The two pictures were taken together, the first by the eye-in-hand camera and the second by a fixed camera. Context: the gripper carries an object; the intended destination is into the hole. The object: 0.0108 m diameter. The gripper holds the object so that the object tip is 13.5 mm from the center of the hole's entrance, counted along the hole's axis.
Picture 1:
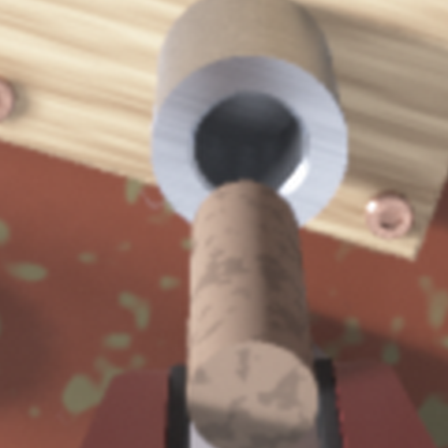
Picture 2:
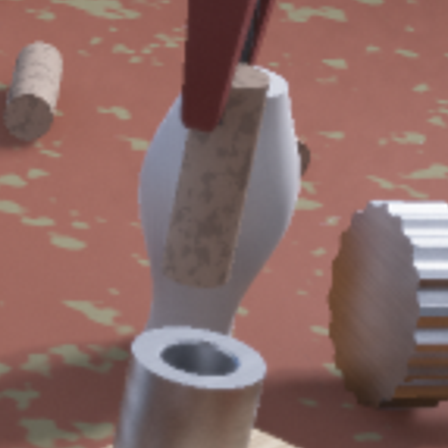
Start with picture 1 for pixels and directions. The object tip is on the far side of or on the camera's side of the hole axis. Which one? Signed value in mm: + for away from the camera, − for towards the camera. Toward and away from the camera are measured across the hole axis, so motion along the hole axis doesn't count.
3.4
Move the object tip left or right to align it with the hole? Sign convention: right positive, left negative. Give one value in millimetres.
0.8
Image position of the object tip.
[245, 231]
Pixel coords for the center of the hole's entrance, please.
[249, 148]
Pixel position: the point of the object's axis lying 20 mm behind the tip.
[249, 324]
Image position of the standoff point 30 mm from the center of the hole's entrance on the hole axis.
[255, 271]
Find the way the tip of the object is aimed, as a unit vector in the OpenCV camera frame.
[-0.01, -0.27, 0.96]
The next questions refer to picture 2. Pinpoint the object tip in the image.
[194, 273]
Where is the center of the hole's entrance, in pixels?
[198, 357]
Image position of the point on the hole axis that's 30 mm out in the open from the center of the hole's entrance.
[234, 183]
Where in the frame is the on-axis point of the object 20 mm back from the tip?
[218, 155]
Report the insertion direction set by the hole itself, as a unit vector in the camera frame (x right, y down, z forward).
[-0.10, 0.86, 0.50]
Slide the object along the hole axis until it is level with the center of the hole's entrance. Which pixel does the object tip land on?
[179, 350]
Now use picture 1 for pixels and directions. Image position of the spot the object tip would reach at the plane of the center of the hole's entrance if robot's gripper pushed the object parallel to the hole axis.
[243, 178]
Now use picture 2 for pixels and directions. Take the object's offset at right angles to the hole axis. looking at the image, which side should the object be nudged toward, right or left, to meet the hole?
right
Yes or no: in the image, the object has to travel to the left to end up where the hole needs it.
No
